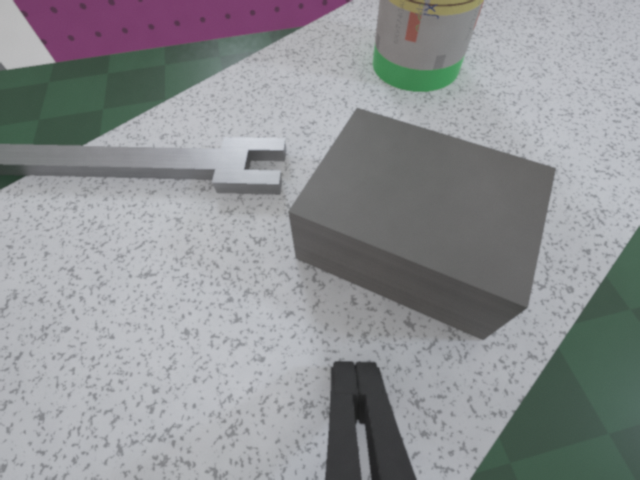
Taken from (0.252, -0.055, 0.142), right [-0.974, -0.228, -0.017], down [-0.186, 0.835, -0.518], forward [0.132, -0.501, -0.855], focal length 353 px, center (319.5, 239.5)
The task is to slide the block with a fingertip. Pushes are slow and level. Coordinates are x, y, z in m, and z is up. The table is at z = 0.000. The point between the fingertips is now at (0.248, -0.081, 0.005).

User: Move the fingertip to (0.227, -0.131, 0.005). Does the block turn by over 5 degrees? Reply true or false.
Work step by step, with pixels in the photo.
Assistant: The push goes from (354, 375) to (422, 268).
In the photo, it goes mostly up.
The center of mass is at (416, 216). Projected to the push's height, it's at (409, 233).
The push's line passes right of the center of mass.
Pushing up, right of the center of mass, turns it counterclockwise.
Answer: true
